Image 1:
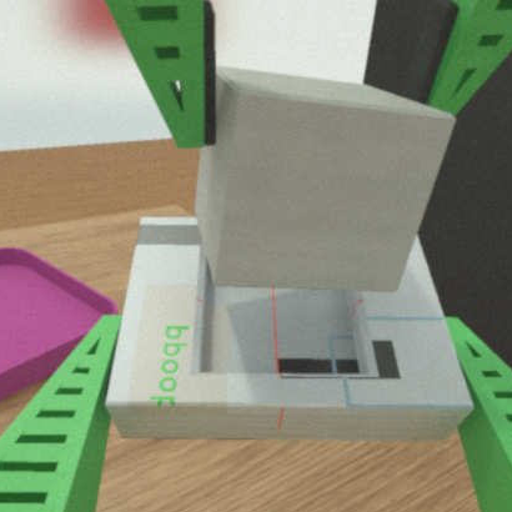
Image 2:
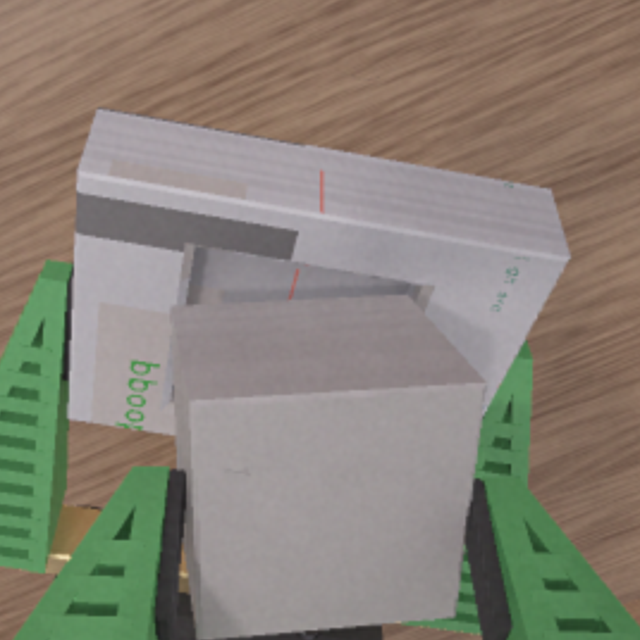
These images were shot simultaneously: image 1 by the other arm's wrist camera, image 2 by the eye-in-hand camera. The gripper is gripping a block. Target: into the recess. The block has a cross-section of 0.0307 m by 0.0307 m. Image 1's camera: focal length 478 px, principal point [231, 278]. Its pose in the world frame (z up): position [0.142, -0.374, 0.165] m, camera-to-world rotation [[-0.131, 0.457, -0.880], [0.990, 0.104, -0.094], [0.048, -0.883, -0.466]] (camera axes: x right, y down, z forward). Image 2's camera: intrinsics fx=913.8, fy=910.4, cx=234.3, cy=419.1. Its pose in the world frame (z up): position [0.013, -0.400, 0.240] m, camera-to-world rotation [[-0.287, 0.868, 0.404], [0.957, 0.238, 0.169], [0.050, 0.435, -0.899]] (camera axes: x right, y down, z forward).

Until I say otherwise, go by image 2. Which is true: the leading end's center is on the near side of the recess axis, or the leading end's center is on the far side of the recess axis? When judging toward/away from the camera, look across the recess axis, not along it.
near side
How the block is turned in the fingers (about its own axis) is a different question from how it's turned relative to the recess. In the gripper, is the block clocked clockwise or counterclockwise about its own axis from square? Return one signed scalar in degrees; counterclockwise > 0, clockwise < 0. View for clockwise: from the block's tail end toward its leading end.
1
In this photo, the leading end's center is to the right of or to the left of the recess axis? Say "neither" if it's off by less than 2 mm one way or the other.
neither
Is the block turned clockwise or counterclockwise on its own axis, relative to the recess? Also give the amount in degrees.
counterclockwise, 9°
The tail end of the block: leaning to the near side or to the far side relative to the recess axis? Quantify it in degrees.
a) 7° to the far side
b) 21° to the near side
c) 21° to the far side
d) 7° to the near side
b
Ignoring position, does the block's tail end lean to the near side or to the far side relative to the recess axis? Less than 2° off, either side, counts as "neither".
near side
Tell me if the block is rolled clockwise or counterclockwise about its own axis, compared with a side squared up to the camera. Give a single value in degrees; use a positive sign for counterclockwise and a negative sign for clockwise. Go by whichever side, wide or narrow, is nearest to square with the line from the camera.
-21
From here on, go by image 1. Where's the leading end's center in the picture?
[283, 249]
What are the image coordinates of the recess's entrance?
[279, 300]
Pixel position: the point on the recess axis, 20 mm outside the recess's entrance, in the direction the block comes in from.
[287, 231]
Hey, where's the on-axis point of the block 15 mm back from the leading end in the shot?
[299, 170]
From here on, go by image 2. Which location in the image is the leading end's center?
[287, 405]
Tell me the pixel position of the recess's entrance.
[286, 354]
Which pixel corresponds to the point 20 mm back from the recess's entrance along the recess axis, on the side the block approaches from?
[281, 458]
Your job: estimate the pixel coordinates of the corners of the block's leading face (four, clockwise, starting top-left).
[174, 308], [401, 297], [385, 490], [182, 505]
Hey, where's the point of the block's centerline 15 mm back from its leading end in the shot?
[309, 459]
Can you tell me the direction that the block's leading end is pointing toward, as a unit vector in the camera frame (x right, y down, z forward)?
[-0.13, -0.45, 0.88]
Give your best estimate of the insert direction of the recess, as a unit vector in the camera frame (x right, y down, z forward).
[0.07, -0.74, 0.67]
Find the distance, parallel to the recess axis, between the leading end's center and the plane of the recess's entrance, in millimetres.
12.7 mm
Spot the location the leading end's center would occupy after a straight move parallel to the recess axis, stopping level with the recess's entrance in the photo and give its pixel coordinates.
[289, 342]
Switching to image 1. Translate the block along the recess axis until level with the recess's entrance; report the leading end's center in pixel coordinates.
[279, 290]
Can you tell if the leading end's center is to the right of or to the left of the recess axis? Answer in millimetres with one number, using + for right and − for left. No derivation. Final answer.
-0.3
